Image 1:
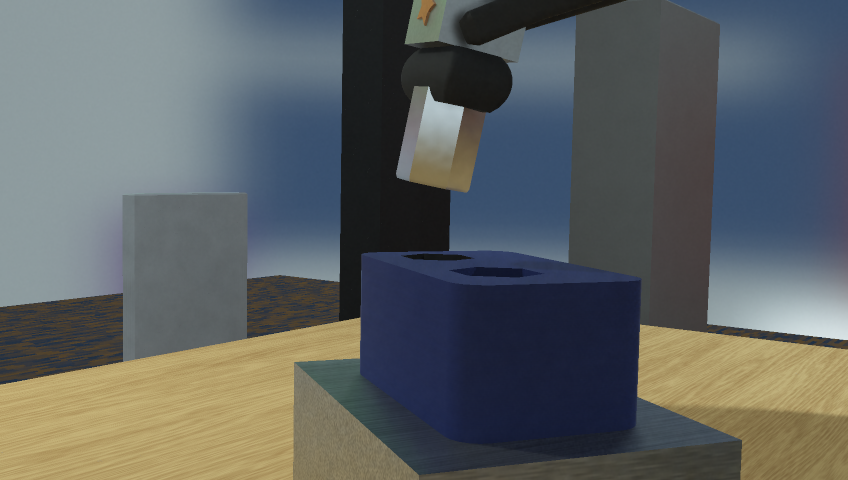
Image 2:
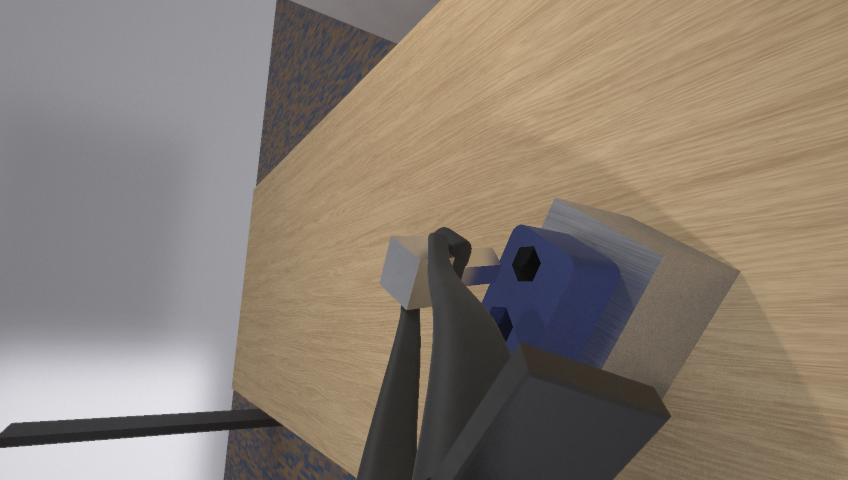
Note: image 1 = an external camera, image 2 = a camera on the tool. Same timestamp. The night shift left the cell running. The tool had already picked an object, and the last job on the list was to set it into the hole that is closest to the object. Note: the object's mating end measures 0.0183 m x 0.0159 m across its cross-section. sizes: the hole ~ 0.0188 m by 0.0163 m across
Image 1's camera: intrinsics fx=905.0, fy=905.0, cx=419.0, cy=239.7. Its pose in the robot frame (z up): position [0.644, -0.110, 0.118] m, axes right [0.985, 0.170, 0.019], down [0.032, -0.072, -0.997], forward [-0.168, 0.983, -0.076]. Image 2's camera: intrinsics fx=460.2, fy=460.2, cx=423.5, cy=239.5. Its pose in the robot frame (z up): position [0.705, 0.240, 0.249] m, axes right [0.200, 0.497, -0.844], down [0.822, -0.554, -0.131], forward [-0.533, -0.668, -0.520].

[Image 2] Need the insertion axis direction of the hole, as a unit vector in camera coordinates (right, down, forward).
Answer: [0.84, 0.13, 0.52]

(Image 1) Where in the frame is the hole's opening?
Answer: (437, 257)

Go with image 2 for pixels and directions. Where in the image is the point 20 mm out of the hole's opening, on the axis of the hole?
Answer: (492, 259)

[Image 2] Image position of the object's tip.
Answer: (487, 265)

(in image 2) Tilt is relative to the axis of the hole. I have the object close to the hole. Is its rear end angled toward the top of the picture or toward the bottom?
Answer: Bottom

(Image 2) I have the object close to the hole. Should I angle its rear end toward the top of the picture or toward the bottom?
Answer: Top

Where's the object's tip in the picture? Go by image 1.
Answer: (431, 185)

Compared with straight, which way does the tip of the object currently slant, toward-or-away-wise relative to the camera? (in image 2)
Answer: Away from the camera

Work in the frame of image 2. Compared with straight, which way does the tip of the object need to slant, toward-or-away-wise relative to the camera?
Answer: Toward the camera

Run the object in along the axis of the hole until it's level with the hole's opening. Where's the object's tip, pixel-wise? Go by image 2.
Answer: (516, 269)

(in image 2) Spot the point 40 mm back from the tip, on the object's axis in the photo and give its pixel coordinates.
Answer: (417, 271)

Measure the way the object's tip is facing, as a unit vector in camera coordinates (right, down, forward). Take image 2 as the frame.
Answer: [0.78, -0.02, 0.62]

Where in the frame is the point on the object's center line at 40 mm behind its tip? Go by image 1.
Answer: (466, 21)

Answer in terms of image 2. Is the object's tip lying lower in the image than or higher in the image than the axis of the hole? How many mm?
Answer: lower, 3 mm

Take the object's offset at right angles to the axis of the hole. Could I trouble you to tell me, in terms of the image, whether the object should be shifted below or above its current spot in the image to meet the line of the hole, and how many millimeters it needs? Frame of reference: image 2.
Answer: Above, 3 mm

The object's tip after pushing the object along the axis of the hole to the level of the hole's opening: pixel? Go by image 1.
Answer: (430, 259)

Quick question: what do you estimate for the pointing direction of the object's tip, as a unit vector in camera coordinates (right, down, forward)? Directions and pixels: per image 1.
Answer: [-0.21, 0.97, 0.09]

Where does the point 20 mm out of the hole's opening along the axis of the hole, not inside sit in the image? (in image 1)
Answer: (439, 177)

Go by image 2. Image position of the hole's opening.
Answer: (525, 264)

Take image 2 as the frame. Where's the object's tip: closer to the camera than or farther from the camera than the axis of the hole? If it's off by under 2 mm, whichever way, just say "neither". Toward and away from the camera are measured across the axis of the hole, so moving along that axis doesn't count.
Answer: farther

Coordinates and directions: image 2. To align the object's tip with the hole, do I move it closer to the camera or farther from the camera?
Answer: closer
